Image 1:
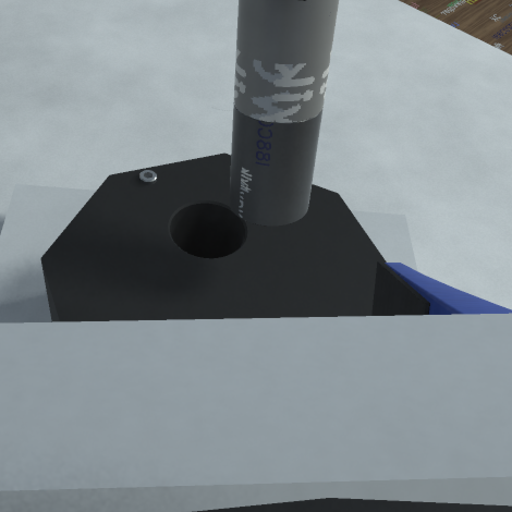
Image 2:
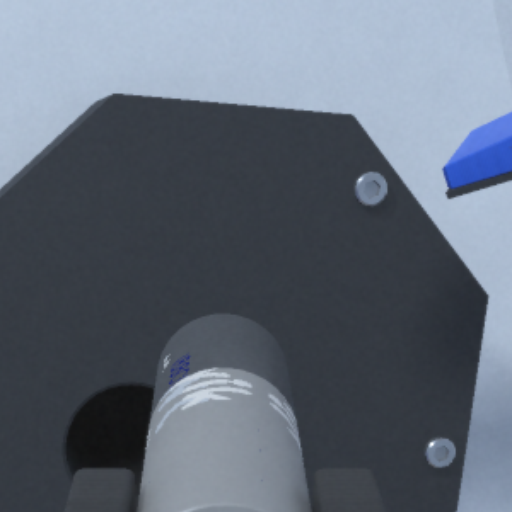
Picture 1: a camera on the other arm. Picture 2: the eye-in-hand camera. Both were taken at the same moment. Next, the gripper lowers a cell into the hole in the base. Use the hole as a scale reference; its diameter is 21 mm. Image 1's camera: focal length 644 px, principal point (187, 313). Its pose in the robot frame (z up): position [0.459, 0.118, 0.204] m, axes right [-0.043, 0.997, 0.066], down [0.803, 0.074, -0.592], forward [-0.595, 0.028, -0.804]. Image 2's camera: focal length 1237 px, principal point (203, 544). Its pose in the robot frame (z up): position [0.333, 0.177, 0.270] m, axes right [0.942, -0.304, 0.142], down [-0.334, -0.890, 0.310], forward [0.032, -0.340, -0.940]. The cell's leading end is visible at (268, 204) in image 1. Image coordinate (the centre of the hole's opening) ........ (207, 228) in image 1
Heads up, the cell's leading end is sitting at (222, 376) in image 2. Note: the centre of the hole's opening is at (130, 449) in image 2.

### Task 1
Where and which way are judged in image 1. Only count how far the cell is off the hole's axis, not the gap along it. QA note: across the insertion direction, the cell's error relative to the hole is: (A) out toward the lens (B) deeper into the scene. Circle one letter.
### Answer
A
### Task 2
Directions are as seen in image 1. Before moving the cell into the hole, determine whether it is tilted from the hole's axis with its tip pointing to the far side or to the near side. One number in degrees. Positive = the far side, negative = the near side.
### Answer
-10
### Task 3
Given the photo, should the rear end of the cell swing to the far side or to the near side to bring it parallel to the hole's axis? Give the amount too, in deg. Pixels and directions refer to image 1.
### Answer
near side, 10°
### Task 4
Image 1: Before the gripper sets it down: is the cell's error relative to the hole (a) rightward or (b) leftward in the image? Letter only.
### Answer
a
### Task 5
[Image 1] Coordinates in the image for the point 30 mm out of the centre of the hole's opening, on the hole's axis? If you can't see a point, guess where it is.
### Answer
(219, 140)
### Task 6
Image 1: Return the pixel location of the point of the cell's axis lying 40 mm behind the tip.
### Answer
(285, 25)
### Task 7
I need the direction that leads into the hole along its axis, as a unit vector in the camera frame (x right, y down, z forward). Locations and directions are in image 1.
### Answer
[-0.07, 0.59, 0.80]
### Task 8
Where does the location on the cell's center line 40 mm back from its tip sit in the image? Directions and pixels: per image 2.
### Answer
(223, 488)
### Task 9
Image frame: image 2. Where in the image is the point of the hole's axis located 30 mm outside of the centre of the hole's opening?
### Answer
(149, 500)
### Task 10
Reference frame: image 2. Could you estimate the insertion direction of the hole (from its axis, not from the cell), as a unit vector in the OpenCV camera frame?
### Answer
[-0.14, -0.31, 0.94]
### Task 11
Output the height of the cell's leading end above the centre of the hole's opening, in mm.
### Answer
25.3 mm
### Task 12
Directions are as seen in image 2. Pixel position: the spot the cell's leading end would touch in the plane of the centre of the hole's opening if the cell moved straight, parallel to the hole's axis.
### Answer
(197, 347)
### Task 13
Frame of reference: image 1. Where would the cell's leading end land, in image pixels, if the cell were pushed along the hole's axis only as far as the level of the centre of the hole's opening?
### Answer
(252, 274)
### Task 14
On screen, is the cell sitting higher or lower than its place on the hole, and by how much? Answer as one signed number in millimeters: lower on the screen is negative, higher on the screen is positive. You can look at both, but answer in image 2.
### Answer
+16.3 mm
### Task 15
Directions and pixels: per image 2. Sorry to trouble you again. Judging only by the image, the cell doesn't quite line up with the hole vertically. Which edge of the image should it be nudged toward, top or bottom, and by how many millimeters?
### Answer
Bottom, 16.3 mm
